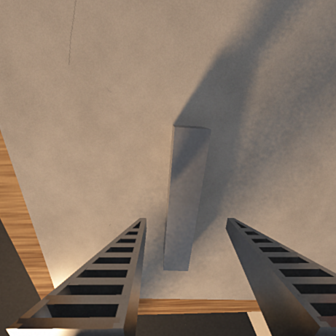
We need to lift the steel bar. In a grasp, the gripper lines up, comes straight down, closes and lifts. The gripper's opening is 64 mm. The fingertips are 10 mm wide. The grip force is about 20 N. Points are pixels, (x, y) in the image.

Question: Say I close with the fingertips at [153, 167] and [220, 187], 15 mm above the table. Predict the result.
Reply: It swings in the fingers, since they grip too far from its center of mass.
